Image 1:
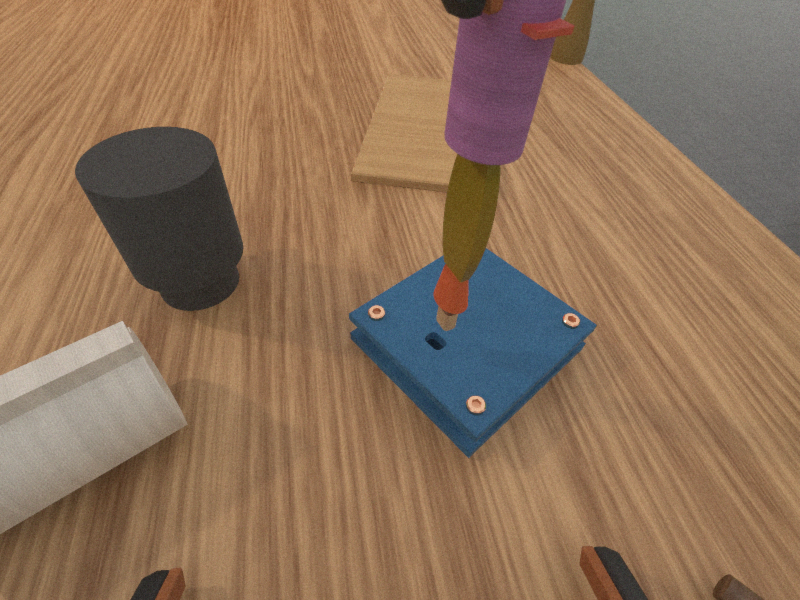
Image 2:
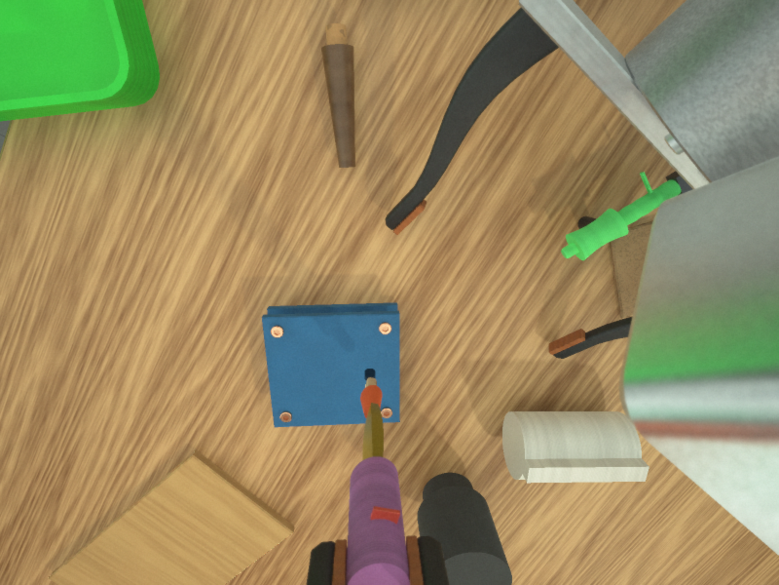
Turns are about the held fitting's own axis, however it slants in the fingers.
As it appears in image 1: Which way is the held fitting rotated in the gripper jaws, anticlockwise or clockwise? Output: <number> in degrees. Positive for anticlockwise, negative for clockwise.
-16
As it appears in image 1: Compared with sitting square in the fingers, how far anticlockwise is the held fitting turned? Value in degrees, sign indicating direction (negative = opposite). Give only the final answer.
-16
